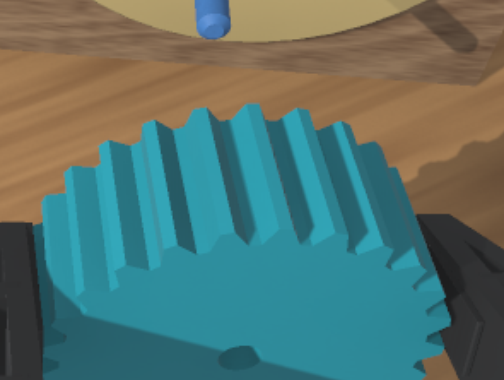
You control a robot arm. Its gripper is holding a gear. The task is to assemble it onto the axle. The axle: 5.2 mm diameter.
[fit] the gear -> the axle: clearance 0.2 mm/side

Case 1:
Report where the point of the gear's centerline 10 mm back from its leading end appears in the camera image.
(227, 296)
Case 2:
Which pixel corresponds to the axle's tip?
(214, 31)
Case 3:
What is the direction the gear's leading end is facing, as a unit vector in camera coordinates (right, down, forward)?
[-0.02, -0.73, 0.68]
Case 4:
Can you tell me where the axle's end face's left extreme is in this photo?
(204, 32)
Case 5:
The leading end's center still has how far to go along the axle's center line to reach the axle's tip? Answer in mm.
34.4 mm
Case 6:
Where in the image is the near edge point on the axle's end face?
(213, 24)
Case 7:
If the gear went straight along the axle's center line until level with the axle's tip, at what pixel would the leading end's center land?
(202, 66)
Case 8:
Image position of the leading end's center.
(214, 236)
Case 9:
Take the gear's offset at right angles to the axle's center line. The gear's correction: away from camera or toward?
Toward the camera.
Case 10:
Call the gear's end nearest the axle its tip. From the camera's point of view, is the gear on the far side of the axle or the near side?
The far side
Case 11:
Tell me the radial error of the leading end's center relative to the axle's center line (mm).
7.2 mm
